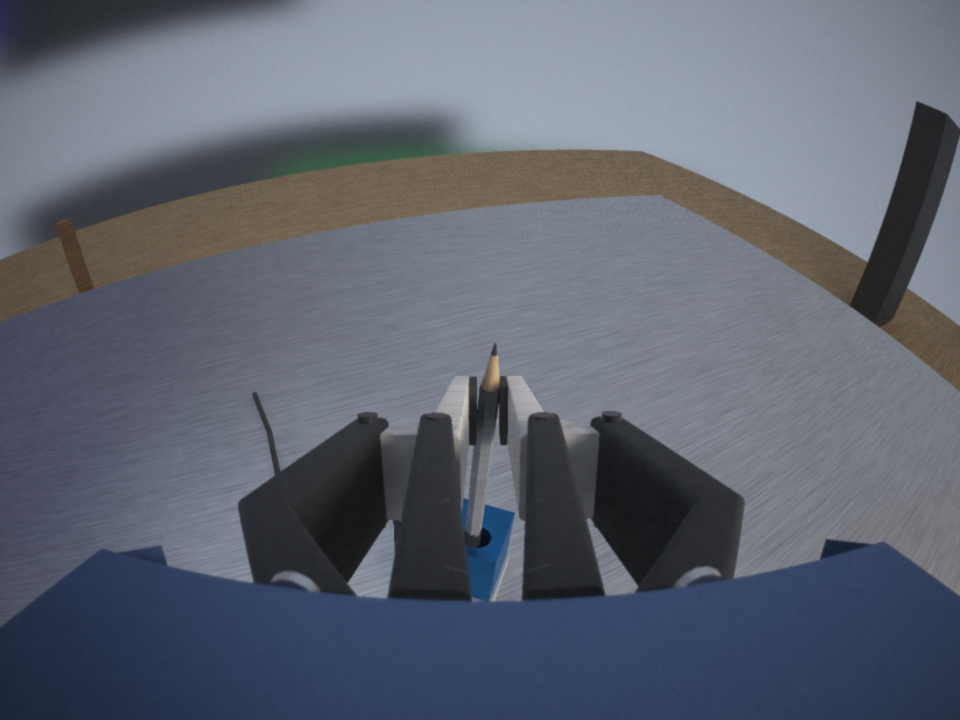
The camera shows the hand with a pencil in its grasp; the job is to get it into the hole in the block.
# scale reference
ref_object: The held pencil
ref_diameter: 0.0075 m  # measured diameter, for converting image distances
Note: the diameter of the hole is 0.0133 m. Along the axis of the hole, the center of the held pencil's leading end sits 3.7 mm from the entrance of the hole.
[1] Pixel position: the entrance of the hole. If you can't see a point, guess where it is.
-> (477, 537)
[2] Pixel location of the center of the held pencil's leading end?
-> (471, 542)
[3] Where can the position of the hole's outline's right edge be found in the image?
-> (491, 538)
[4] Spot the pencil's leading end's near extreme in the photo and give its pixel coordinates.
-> (471, 547)
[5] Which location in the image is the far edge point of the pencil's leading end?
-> (472, 537)
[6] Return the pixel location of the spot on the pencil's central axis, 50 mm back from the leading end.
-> (480, 470)
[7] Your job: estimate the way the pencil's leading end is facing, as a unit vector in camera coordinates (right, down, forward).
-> [-0.09, 0.83, 0.55]
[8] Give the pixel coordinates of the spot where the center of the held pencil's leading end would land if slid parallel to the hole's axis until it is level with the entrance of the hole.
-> (471, 547)
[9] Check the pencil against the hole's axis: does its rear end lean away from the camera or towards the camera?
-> towards
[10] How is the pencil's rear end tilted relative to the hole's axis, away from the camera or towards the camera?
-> towards
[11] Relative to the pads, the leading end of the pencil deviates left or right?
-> left
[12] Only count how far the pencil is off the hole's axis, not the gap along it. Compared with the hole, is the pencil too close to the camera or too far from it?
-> Too close
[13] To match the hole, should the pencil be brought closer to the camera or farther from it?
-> Farther
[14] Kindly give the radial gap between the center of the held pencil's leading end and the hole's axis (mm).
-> 7 mm
